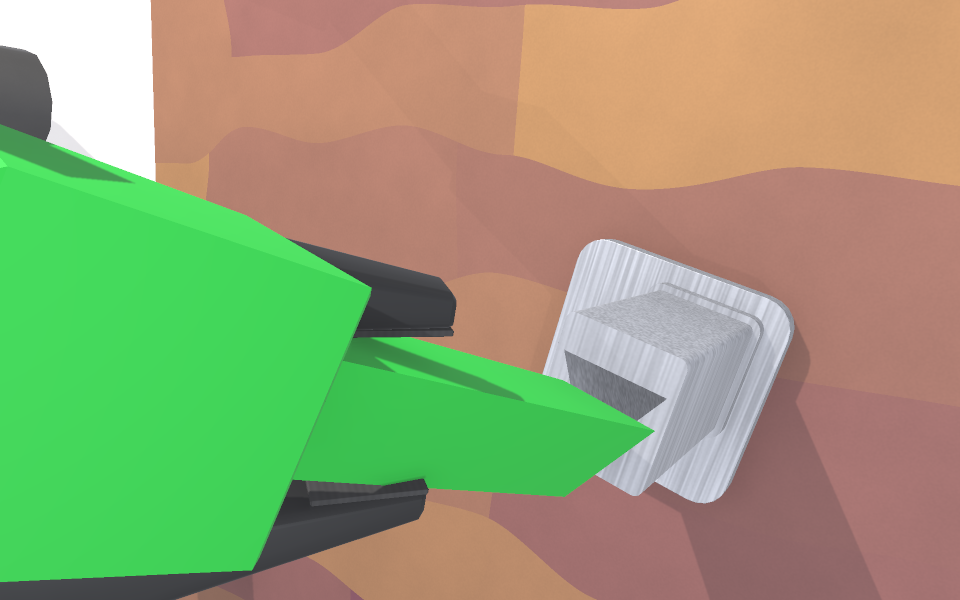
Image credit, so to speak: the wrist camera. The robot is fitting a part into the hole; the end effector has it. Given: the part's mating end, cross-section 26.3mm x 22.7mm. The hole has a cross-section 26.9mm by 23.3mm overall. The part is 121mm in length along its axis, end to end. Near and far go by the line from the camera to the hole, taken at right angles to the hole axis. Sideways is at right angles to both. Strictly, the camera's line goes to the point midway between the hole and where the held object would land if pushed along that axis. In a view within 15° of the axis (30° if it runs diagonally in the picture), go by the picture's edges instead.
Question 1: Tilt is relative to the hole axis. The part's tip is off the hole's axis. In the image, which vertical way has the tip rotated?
Down
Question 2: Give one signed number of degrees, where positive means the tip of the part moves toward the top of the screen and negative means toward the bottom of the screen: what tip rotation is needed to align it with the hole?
21
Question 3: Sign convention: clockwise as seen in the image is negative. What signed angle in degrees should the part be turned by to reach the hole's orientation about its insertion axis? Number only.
-2
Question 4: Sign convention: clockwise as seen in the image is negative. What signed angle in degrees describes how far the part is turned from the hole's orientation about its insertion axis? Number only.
2
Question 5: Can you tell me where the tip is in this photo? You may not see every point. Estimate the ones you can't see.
(595, 435)
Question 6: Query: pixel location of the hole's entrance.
(603, 402)
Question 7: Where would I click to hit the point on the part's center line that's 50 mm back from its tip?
(436, 405)
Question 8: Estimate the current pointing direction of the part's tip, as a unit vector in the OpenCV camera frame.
[0.65, 0.24, 0.72]
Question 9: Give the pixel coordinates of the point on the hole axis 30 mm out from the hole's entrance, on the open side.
(538, 437)
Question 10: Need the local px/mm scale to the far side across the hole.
3.8
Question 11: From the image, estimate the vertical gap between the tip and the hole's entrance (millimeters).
8.2 mm
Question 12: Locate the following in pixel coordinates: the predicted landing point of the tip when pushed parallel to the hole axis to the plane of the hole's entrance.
(610, 426)
